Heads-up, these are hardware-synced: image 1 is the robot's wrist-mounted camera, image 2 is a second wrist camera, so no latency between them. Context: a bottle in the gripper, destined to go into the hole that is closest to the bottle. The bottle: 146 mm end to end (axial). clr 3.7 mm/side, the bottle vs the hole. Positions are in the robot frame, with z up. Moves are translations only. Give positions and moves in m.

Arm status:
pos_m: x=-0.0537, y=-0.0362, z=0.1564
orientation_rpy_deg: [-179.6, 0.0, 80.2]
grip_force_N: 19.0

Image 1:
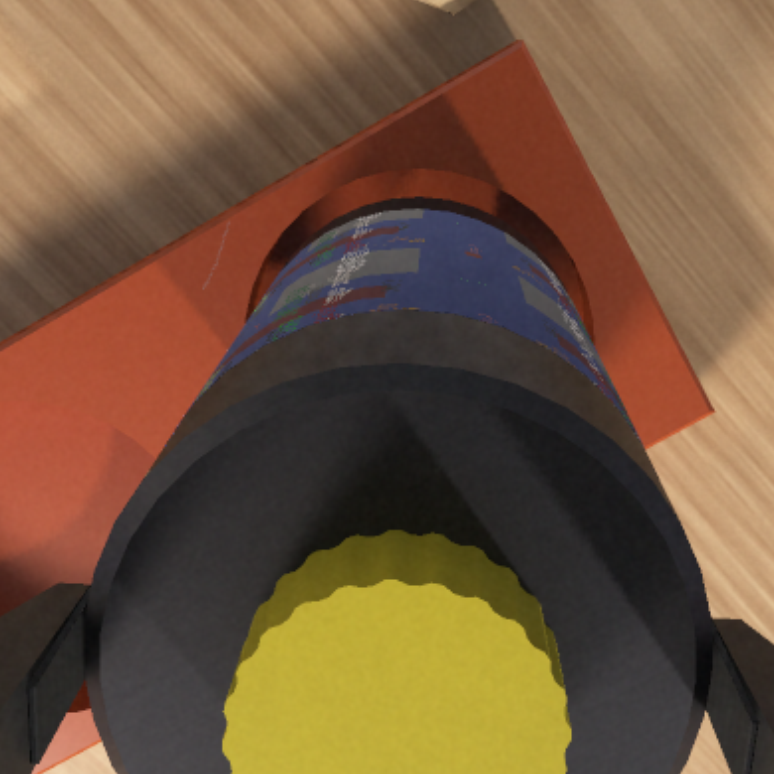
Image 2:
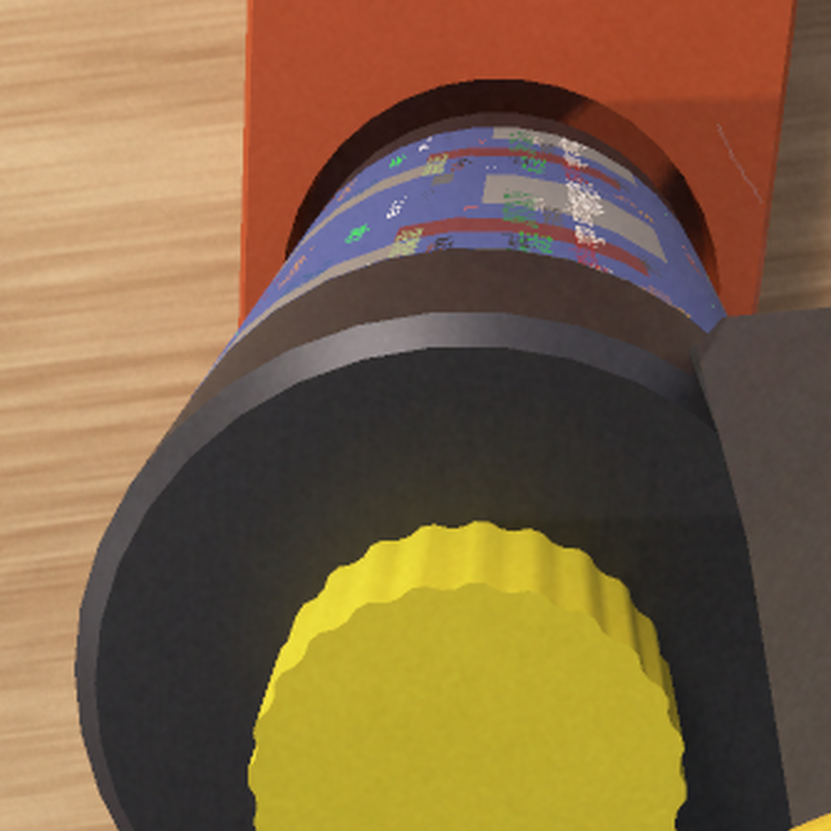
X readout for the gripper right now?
-0.0537
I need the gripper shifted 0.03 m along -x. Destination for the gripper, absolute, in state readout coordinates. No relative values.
x=-0.0837, y=-0.0362, z=0.1564
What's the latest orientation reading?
[-179.6, 0.0, 80.2]
